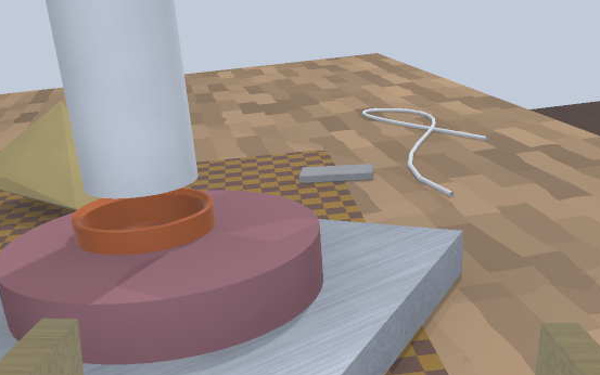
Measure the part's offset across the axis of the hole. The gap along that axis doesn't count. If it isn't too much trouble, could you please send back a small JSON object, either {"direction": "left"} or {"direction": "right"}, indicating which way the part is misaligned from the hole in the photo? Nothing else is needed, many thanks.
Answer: {"direction": "right"}

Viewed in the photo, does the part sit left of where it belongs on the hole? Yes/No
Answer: No

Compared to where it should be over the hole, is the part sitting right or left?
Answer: right
